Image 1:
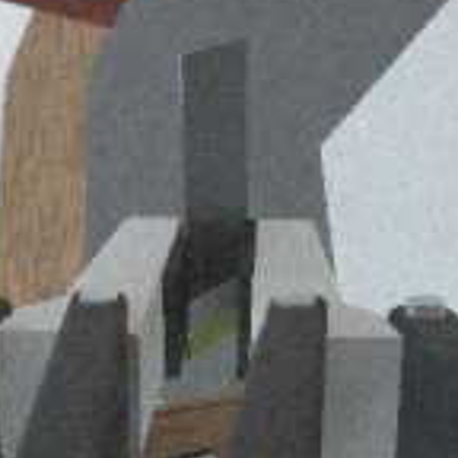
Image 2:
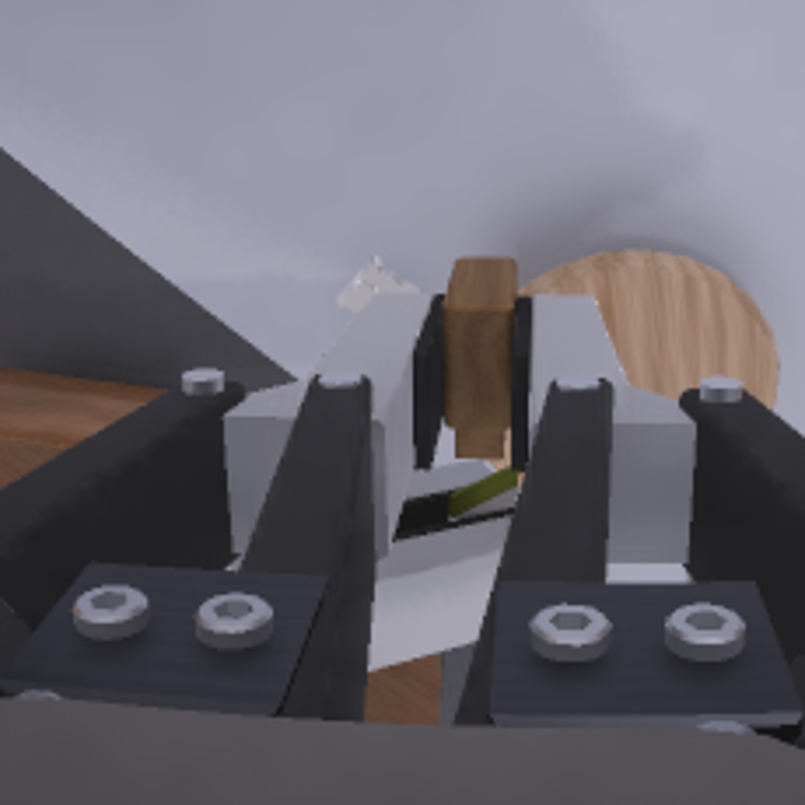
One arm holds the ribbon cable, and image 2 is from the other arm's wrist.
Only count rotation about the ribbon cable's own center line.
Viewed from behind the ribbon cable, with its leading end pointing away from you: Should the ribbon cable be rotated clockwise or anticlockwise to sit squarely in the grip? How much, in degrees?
Anticlockwise, 30 degrees
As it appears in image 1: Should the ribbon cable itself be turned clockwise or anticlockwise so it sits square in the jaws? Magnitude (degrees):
Anticlockwise, 30 degrees
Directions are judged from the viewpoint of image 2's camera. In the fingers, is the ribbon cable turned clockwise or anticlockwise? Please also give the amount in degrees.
Anticlockwise, 30 degrees
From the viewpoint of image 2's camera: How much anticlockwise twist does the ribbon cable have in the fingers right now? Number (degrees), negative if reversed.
+30
